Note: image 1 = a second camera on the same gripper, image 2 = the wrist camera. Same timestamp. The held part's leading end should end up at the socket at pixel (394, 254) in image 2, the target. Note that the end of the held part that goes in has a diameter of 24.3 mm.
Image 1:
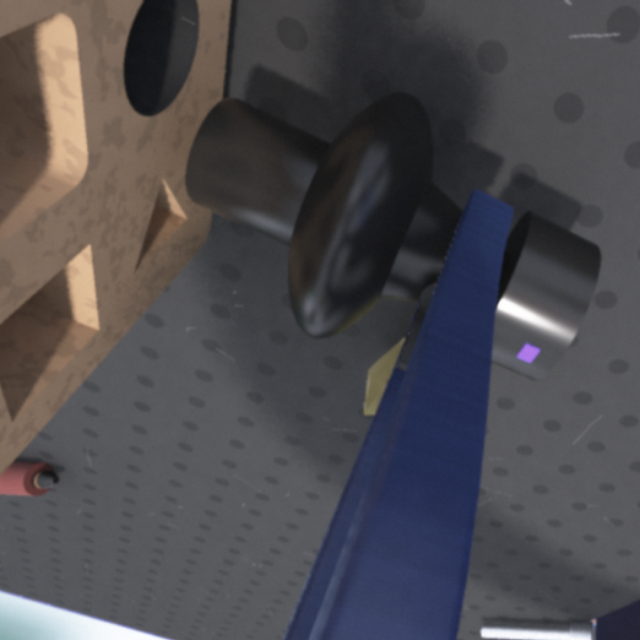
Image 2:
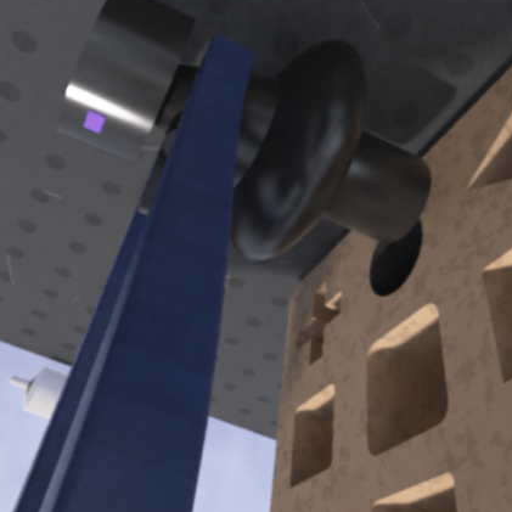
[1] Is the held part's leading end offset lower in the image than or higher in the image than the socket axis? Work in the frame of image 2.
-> Higher
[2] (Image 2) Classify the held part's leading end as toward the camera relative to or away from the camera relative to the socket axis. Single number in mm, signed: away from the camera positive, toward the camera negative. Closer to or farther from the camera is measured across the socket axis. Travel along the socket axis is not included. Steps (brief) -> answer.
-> Image 2: leading end at [403, 201], socket at [394, 254]
Image 1: leading end at [213, 150], socket at [164, 50]
Let g be the gap along the axis, d the offset away from image 2's camera, and s the offset downward in image 2
s ≈ -14.1 mm
In image 2 it looks 3.3 mm out along the axis: 0.88 g + 0.47 d + 0.02 s = 3.3
In image 1 it looks 14.3 mm across the axis (down is positive): -0.96 d - 0.28 s = 14.3
Solving: g = 9.8 mm, d = -10.8 mm
=> -10.8
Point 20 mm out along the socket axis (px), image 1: [269, 102]
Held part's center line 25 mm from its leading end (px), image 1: [326, 203]
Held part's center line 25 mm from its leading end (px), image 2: [320, 163]
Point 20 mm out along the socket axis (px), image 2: [334, 228]
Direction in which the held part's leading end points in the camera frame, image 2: [0.90, 0.38, 0.23]
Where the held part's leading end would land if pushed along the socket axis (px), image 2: [433, 215]
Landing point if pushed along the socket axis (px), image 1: [166, 128]
